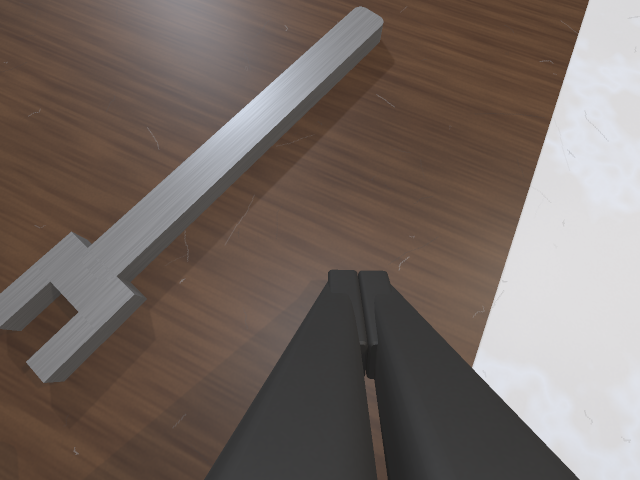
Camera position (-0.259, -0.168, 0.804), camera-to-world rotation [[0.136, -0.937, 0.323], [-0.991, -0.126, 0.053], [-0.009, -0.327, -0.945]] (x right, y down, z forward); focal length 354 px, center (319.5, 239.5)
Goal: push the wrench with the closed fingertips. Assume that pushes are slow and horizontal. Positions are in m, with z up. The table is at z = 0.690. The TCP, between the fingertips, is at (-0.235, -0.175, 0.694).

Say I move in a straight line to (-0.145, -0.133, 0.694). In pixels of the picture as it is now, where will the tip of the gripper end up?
(275, 51)

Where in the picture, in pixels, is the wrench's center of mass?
(209, 172)

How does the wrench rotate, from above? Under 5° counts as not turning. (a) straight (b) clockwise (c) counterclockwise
c
